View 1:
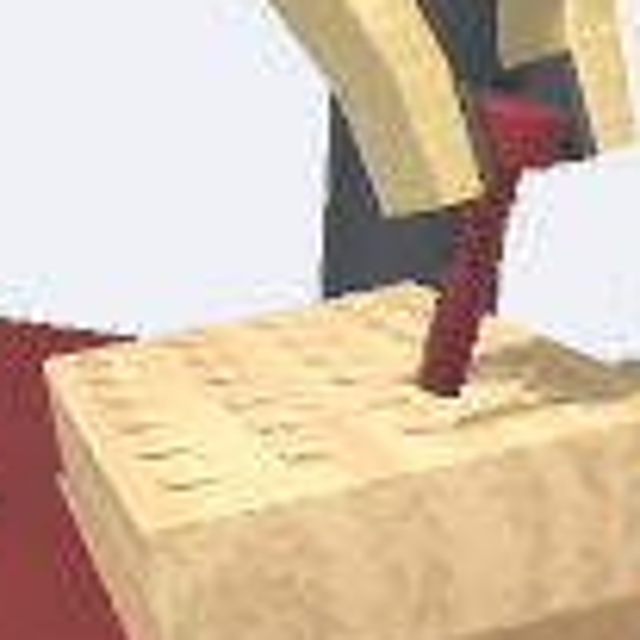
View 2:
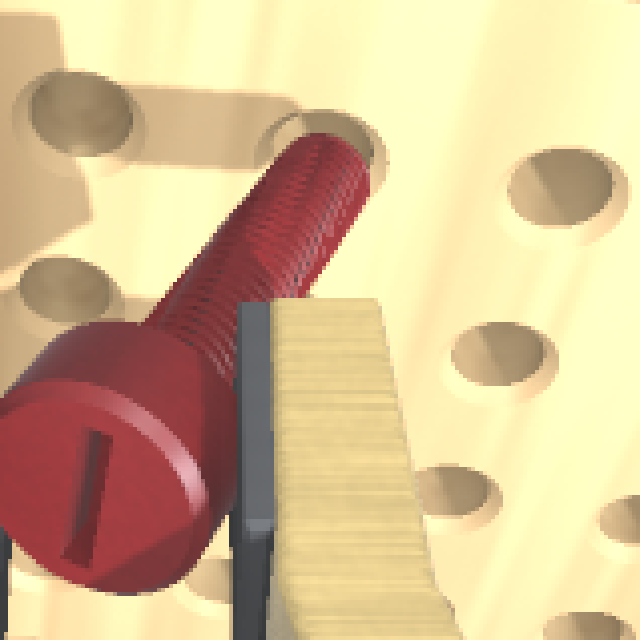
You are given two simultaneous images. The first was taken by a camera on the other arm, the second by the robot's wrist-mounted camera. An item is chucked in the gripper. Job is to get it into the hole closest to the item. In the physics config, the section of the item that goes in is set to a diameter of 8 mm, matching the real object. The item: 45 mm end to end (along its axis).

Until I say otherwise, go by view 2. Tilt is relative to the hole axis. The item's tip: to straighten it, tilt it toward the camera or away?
Toward, by 14°.
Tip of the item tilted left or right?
Right
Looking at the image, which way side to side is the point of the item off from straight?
Right
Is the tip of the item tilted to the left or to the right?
The tip is tilted to the right.
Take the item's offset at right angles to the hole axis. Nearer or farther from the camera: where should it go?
farther
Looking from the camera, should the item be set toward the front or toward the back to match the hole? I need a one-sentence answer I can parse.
It should be set toward the back.
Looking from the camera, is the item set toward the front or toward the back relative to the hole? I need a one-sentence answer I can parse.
It is set toward the front.
